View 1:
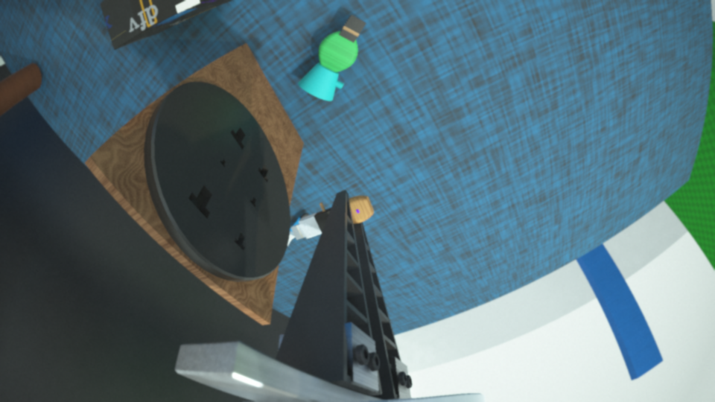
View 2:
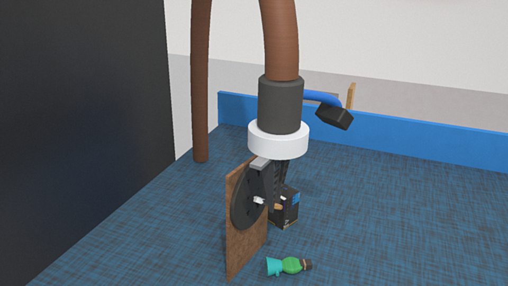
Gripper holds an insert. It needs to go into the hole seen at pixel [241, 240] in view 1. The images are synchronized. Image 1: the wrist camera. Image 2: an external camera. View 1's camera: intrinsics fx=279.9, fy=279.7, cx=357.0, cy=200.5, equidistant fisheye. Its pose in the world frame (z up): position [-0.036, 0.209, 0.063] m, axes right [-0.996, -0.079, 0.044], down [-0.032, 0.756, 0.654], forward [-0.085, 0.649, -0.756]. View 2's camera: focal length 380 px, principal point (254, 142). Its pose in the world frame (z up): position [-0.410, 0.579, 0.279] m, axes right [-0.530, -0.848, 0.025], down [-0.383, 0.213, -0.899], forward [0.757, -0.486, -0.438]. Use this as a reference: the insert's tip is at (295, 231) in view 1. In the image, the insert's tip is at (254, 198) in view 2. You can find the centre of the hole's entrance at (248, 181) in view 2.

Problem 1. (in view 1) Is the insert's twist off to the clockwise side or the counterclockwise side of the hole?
clockwise
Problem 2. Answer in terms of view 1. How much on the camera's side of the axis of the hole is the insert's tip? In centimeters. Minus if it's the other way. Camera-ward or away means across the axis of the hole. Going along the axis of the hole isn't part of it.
-2.1
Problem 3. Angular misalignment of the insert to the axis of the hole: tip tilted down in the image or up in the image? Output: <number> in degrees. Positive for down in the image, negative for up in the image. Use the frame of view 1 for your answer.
2
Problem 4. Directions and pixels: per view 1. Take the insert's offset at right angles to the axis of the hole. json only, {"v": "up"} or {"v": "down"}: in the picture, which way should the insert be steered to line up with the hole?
{"v": "up"}
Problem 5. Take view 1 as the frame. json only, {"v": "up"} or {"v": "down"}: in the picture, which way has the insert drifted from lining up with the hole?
{"v": "down"}
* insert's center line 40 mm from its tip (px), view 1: (362, 207)
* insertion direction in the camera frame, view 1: [-0.93, 0.31, 0.21]
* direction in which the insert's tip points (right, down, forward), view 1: [-0.91, 0.33, 0.24]
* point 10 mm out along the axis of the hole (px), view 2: (254, 183)
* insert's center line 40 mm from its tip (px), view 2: (278, 207)
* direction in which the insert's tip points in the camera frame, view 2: [-0.87, -0.23, 0.43]
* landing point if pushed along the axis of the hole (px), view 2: (242, 194)
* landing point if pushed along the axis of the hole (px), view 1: (264, 241)
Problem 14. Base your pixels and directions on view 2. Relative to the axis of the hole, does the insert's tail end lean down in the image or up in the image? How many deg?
up, 1°
